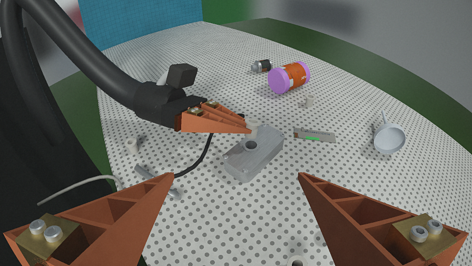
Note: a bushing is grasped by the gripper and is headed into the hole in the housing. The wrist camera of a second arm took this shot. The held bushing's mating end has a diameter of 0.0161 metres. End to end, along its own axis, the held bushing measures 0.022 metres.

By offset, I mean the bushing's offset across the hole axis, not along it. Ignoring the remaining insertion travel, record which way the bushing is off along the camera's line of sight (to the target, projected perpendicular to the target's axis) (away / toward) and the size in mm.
Toward, 4.5 mm

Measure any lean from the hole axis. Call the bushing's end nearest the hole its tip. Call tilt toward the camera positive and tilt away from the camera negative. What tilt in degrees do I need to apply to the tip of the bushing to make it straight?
-19°

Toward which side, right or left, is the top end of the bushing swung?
right

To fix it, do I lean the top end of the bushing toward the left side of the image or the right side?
Left side
